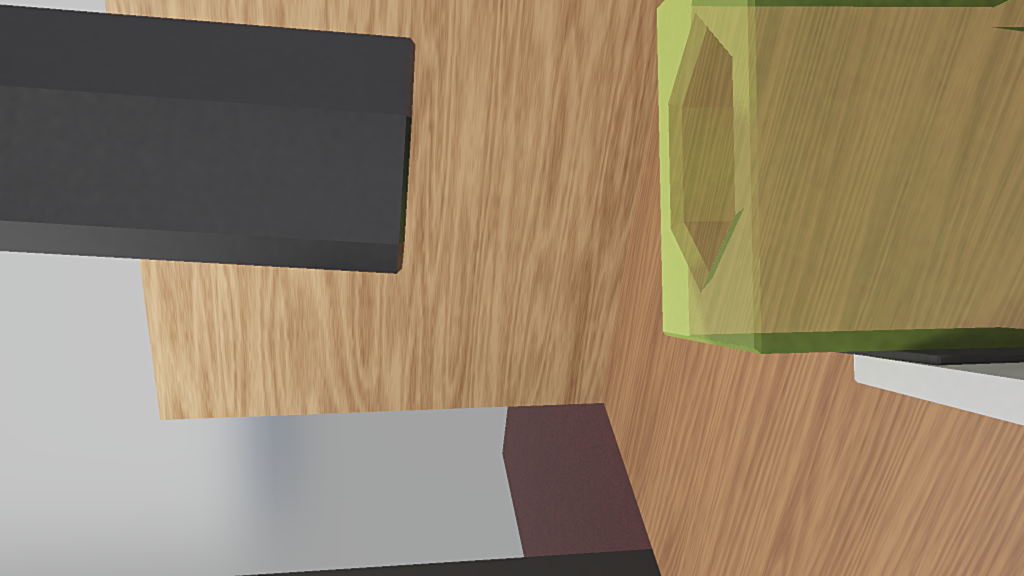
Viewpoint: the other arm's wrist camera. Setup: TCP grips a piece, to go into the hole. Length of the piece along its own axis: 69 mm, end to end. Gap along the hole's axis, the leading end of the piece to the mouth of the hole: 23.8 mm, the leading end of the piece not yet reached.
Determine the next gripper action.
Swing the piece's rear end 4 degrees toward the bottom of the picture, pivoting on its tip. Roll it 17 degrees anticlockwise, as seen from its rear end. Move the piece 5.0 mm nearer to the camera. Then push it straight in.
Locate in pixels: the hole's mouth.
(698, 152)
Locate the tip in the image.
(408, 159)
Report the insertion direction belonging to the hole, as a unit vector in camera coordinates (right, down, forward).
[1.00, -0.02, 0.09]
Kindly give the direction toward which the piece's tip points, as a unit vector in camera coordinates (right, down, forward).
[0.99, 0.06, 0.11]
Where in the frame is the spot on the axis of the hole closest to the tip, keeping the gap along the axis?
(408, 155)
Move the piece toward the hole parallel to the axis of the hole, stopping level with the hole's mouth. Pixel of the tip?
(682, 157)
